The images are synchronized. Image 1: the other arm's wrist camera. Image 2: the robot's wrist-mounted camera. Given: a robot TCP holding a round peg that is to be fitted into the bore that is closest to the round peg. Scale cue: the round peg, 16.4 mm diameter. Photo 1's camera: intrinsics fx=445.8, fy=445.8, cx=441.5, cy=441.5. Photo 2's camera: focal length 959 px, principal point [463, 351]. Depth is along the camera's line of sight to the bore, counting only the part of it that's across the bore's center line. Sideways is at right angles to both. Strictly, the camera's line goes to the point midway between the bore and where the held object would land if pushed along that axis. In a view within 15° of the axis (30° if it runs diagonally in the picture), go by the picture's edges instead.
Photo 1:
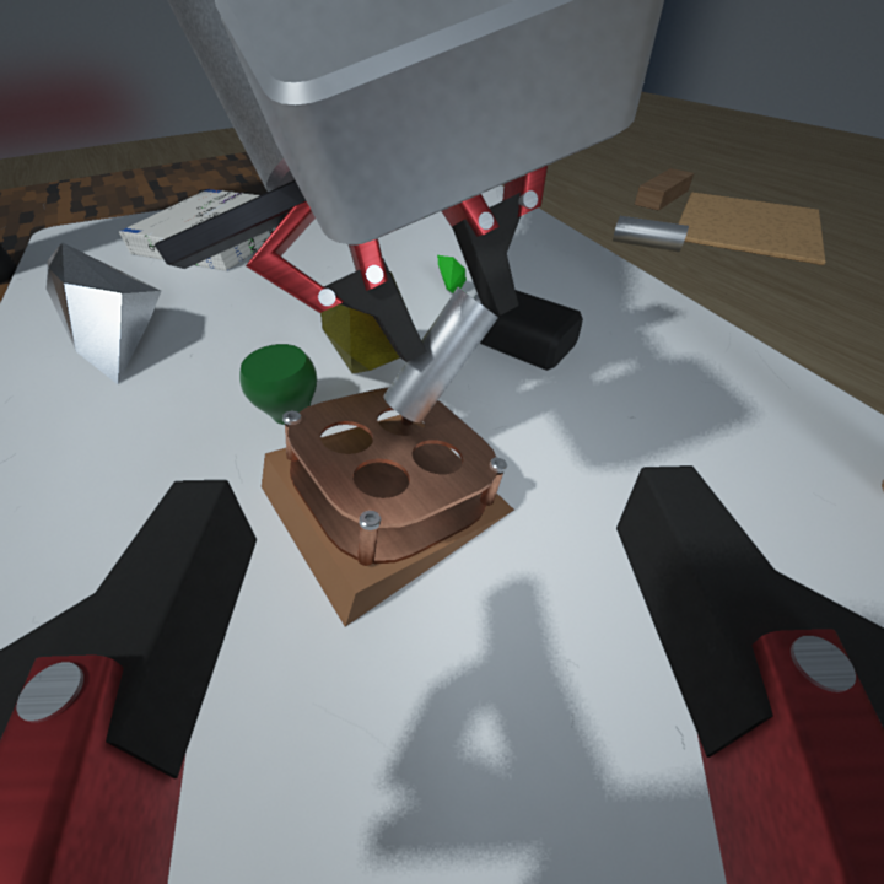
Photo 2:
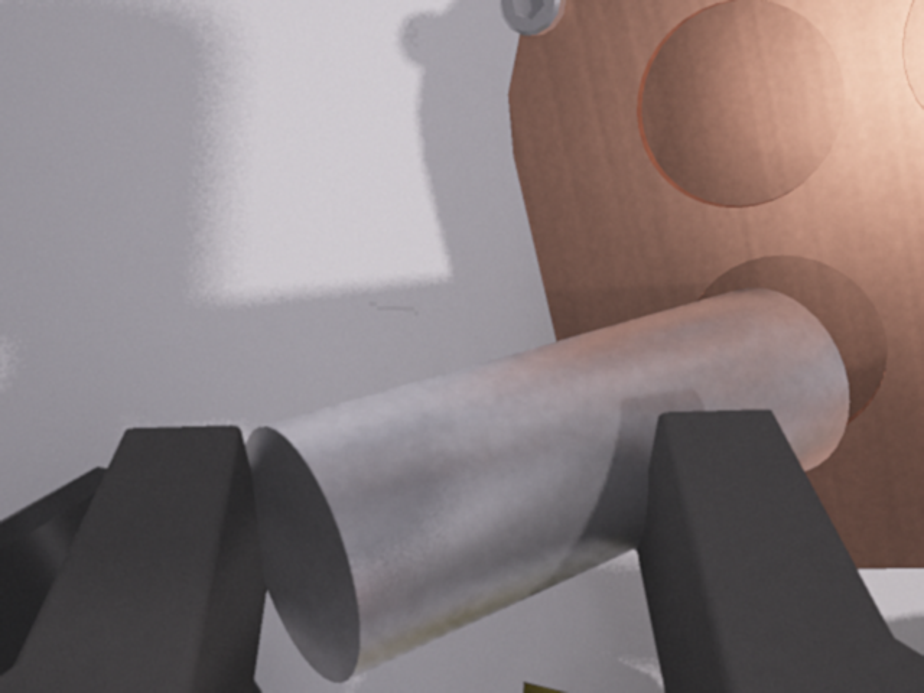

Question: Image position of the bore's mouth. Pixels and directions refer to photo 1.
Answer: [401, 420]
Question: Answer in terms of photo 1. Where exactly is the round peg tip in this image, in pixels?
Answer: [403, 408]
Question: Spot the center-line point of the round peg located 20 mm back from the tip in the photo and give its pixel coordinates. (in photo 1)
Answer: [435, 362]
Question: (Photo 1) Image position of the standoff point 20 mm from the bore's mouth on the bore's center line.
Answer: [408, 372]
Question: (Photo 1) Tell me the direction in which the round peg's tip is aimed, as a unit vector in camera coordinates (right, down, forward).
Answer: [-0.58, 0.76, 0.30]
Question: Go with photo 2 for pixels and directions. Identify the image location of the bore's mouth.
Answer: [781, 350]
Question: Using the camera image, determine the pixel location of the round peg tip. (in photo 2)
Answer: [764, 381]
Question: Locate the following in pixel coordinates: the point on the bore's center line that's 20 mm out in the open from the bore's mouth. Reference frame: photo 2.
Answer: [740, 427]
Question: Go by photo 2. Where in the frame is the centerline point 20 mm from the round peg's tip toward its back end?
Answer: [588, 446]
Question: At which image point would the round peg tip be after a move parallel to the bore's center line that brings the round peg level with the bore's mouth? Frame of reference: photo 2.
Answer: [772, 367]
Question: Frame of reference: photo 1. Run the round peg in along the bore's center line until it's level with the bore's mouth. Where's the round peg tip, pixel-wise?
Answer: [401, 417]
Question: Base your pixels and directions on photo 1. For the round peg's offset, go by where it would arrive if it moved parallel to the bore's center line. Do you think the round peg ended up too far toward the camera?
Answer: No
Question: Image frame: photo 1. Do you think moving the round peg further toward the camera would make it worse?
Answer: No
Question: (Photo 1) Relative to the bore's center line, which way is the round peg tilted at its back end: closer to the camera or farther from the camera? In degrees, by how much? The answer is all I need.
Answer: 16° farther
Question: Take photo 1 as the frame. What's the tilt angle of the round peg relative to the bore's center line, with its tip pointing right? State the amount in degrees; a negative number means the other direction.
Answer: -26
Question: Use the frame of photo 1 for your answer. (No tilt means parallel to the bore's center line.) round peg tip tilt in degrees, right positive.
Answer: -26
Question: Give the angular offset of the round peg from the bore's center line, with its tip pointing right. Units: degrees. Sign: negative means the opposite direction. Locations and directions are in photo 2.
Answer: 26
